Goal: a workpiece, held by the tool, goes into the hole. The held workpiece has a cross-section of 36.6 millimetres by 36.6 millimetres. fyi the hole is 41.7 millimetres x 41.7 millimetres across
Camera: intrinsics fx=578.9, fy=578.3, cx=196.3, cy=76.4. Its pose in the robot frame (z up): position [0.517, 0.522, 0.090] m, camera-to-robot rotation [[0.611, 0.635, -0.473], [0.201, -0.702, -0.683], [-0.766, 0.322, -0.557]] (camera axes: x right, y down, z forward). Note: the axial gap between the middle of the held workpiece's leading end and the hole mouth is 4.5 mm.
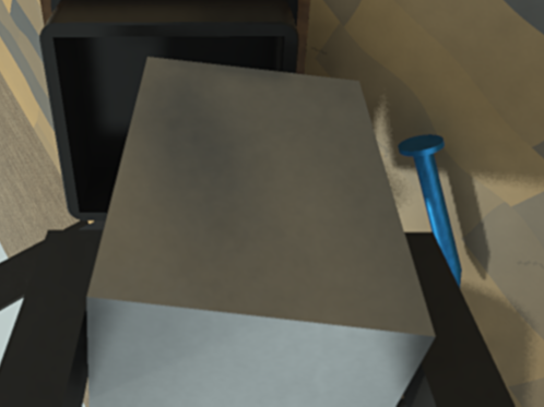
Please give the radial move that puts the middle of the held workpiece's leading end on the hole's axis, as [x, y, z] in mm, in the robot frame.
[-8.3, -2.4, 9.7]
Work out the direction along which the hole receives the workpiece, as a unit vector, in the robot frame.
[-0.71, -0.25, -0.66]
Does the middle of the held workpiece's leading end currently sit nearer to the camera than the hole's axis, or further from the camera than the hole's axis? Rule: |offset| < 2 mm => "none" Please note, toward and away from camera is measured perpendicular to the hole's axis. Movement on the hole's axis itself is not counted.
none
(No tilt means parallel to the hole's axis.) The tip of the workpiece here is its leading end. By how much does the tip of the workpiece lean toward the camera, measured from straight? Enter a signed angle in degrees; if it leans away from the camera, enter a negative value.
5°
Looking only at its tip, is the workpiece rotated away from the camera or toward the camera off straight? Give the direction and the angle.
Toward the camera, 5°
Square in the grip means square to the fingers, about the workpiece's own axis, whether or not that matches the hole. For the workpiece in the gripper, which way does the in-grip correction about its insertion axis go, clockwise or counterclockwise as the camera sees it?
counterclockwise
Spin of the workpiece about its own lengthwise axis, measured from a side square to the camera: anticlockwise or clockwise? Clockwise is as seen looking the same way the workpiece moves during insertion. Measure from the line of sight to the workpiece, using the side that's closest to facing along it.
Clockwise
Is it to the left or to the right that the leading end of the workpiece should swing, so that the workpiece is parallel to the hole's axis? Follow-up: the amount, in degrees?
2° left
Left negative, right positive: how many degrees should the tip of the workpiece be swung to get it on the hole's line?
-2°
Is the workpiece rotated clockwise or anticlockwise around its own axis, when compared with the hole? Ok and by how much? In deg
7° clockwise
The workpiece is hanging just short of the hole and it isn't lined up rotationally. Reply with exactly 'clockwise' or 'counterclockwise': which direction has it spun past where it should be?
clockwise
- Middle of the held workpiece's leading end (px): (238, 148)
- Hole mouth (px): (172, 132)
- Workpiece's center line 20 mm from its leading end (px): (238, 230)
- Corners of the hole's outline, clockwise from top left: (52, 37), (284, 36), (273, 213), (79, 212)
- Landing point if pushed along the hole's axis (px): (238, 135)
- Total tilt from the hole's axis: 5°
